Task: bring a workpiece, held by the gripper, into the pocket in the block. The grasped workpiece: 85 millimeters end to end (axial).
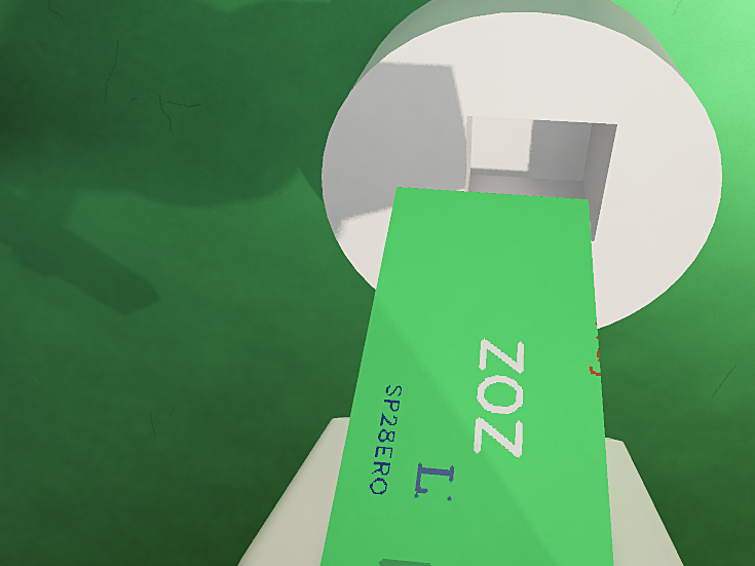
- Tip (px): x=488, y=242
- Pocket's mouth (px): x=534, y=182
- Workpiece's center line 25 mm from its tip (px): x=481, y=346
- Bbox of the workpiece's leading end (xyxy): [396, 186, 588, 287]
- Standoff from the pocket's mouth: 45.8 mm
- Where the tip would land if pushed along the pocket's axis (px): x=494, y=146
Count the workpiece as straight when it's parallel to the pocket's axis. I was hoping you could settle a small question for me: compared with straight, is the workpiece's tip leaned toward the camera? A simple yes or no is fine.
Yes
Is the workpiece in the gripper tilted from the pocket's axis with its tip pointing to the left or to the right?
Right
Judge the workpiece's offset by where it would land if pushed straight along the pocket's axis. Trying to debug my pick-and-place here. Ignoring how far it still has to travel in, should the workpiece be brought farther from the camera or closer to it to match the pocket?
Farther
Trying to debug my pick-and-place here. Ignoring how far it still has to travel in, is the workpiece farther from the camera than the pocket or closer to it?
Closer
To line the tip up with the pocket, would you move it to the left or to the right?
Right
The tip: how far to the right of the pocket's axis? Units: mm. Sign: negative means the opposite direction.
-12.5
